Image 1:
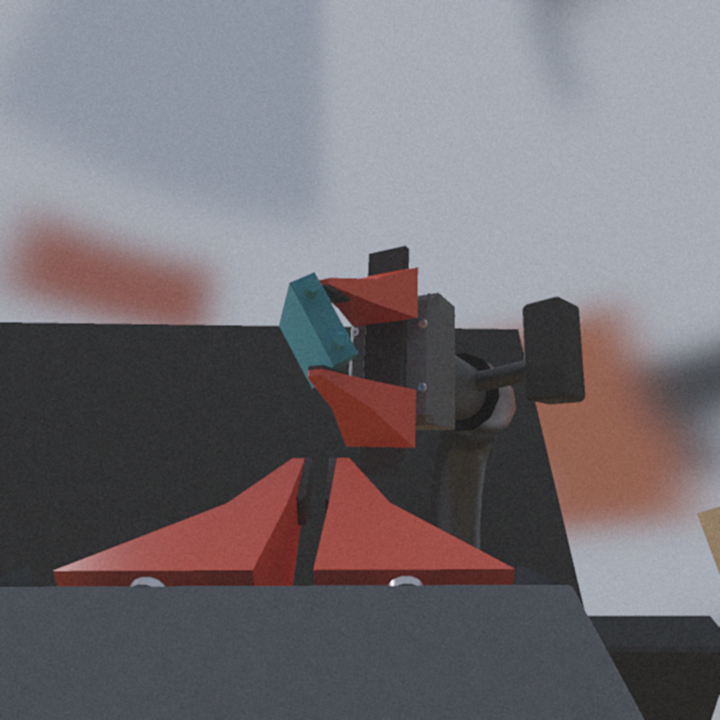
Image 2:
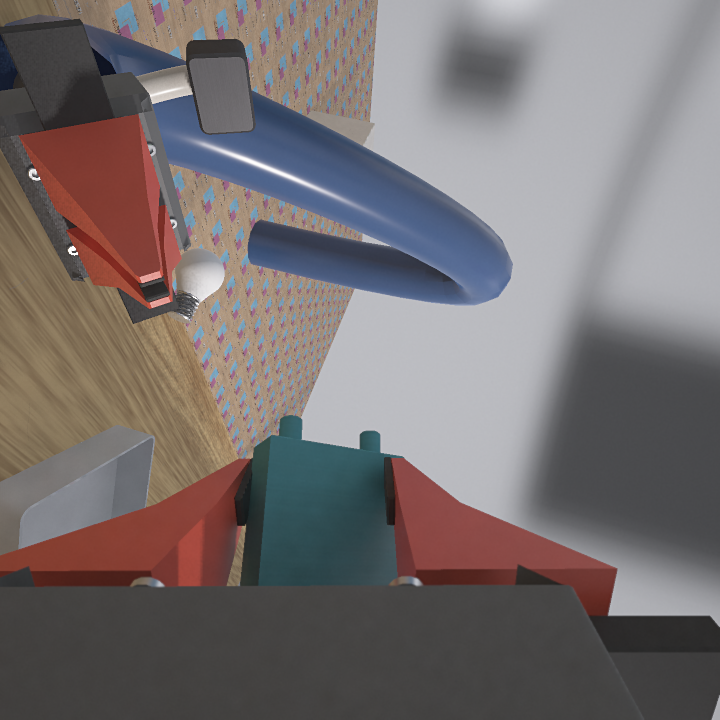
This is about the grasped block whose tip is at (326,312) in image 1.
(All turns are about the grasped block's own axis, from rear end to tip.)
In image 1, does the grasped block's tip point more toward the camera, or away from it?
toward
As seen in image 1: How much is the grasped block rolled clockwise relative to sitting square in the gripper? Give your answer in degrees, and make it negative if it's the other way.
-31.7
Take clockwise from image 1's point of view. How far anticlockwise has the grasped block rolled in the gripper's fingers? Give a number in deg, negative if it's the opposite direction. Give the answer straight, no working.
31.7
